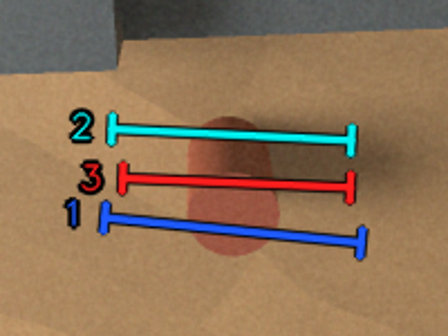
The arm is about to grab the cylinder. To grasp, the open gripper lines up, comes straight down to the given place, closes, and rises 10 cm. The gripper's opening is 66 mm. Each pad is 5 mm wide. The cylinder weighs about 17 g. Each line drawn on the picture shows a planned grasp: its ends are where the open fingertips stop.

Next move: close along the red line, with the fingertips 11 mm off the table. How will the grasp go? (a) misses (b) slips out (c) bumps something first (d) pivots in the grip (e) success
e
